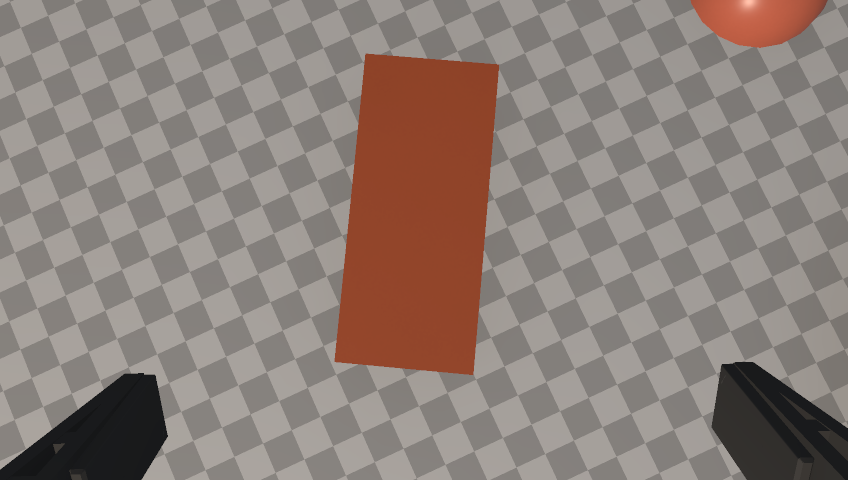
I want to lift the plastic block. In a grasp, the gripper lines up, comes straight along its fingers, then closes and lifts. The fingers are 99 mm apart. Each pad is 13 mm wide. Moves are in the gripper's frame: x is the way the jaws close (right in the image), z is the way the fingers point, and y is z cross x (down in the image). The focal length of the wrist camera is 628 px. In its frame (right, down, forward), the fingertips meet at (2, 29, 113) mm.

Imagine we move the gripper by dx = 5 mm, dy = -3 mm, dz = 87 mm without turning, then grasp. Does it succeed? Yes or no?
Yes

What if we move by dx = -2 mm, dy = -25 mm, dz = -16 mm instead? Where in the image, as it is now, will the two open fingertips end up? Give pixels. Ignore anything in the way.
(73, 325) and (772, 311)

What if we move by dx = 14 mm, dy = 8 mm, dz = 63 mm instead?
(306, 294) and (662, 287)
